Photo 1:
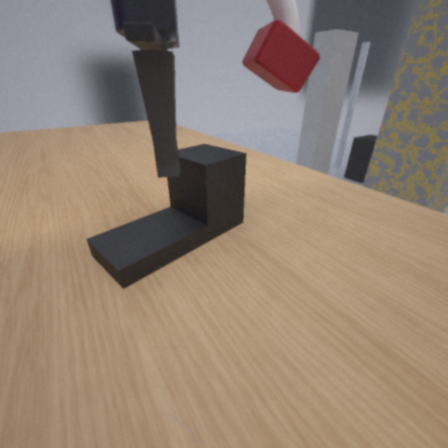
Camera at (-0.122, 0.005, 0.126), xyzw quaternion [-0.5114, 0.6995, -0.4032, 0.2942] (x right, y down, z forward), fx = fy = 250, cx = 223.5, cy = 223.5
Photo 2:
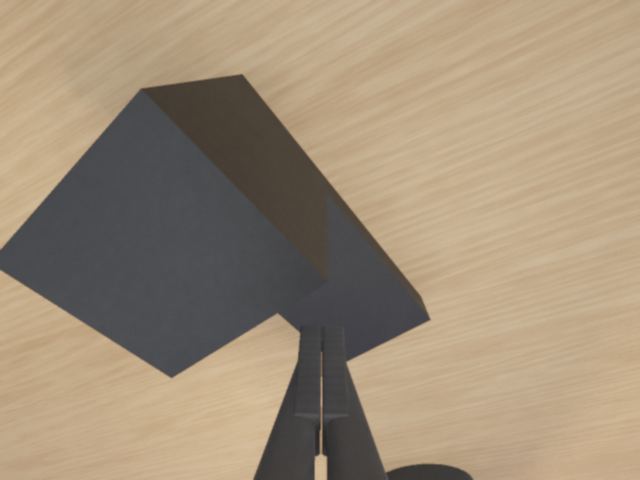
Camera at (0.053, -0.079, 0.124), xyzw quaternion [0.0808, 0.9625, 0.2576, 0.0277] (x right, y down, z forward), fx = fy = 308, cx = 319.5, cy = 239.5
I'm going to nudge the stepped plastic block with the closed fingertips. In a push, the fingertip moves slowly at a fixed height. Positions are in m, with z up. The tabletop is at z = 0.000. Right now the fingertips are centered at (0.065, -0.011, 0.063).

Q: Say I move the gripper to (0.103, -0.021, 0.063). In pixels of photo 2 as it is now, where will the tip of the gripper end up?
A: (180, 335)

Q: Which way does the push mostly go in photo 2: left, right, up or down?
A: left

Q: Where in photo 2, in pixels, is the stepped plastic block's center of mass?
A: (256, 235)

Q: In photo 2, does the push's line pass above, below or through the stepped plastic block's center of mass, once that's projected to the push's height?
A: Below it

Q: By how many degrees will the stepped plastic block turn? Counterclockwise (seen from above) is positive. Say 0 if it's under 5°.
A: -12

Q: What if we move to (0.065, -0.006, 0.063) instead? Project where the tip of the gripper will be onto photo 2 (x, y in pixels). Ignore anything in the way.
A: (324, 355)

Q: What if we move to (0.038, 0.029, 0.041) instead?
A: (402, 362)

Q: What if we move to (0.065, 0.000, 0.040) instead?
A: (327, 314)

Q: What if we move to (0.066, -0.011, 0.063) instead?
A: (318, 345)

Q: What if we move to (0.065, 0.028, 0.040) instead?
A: (337, 363)

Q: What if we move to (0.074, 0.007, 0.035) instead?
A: (307, 321)

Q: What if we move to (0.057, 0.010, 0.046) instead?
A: (353, 344)
